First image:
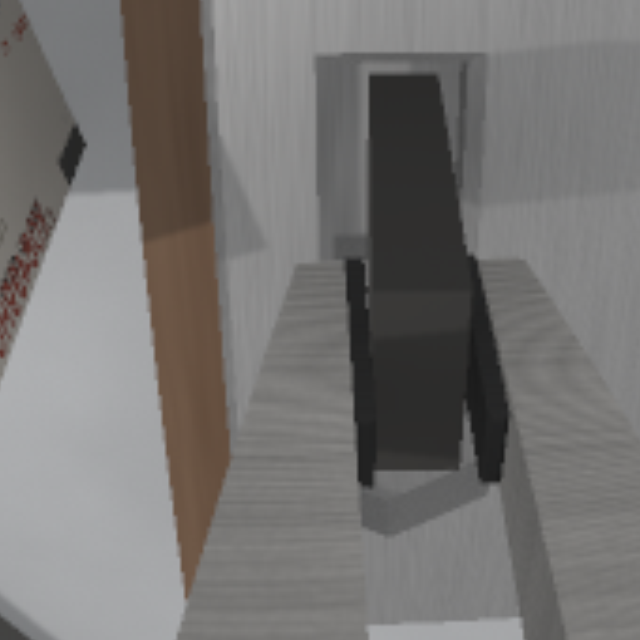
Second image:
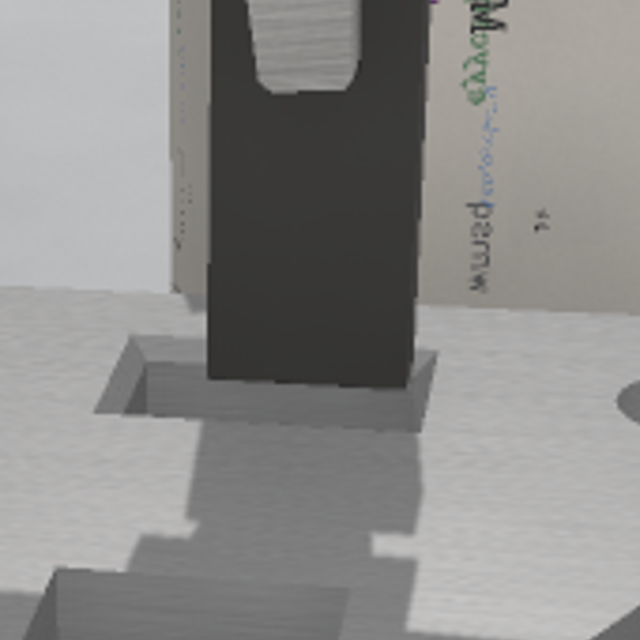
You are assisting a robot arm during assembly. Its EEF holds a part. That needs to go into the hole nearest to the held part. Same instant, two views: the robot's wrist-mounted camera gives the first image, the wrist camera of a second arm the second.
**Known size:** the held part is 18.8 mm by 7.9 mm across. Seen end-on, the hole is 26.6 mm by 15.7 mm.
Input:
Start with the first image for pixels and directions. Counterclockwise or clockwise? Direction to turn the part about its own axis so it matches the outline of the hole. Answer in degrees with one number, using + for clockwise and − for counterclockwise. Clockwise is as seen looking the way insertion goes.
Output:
0
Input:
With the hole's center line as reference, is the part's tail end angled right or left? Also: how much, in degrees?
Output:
left, 3°
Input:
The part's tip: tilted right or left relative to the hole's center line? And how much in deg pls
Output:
right, 3°
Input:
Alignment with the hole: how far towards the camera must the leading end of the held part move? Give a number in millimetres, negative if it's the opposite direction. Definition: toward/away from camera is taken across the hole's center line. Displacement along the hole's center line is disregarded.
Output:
-4
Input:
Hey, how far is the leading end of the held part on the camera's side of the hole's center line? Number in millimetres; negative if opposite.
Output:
4
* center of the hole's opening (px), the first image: [399, 172]
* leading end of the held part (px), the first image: [401, 147]
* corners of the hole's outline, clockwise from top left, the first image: [332, 70], [470, 68], [460, 265], [334, 268]
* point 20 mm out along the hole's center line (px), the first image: [414, 261]
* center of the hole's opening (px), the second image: [269, 380]
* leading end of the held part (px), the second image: [310, 370]
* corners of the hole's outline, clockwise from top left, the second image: [146, 342], [416, 356], [401, 422], [117, 406]
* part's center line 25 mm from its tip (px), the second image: [318, 114]
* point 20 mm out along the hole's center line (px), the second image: [272, 182]
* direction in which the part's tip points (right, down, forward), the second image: [0.04, 0.90, 0.43]
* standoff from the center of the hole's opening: 1 mm
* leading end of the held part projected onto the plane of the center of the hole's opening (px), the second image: [310, 383]
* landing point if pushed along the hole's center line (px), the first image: [400, 142]
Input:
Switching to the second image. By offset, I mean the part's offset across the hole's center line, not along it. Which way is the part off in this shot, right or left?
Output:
It's off to the right.
